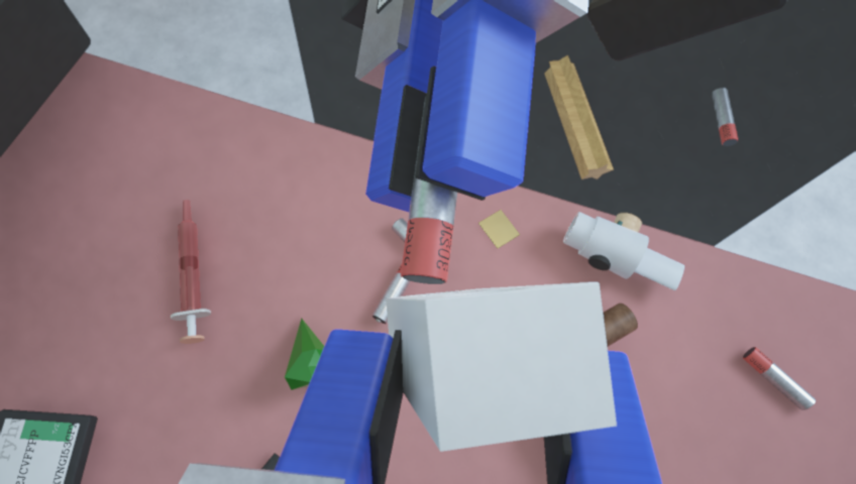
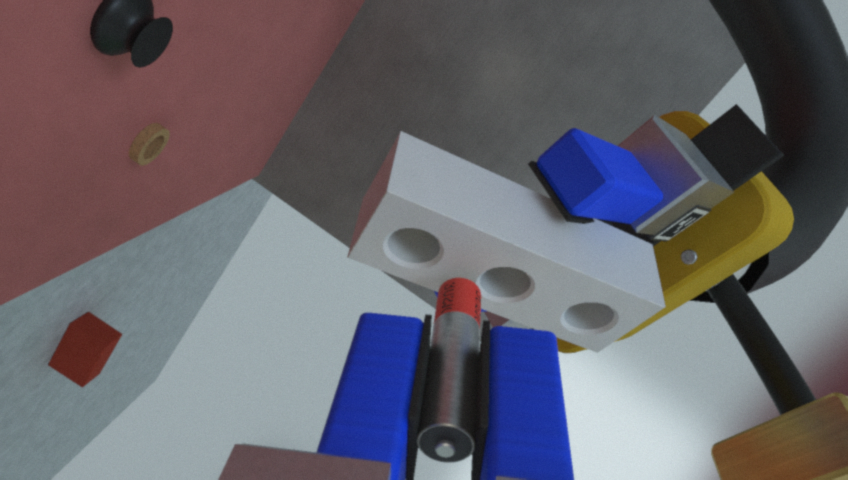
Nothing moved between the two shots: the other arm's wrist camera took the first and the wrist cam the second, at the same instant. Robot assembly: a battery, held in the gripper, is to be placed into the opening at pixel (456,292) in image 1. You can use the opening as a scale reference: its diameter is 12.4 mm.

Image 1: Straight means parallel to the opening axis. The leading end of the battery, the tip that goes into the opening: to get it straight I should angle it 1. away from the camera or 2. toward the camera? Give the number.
1
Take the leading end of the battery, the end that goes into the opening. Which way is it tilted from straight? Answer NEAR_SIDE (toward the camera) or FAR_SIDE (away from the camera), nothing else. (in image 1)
NEAR_SIDE
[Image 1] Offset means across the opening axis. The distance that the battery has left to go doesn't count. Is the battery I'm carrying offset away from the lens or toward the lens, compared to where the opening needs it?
It's offset away from the lens.
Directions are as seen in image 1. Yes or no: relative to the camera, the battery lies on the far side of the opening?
Yes
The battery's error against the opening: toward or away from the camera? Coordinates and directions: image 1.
Away
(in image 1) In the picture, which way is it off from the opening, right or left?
left
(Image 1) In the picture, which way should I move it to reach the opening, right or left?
right
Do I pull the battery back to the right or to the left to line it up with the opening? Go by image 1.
right
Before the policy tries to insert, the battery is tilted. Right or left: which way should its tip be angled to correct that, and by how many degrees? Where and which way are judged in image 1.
Right, 13 degrees
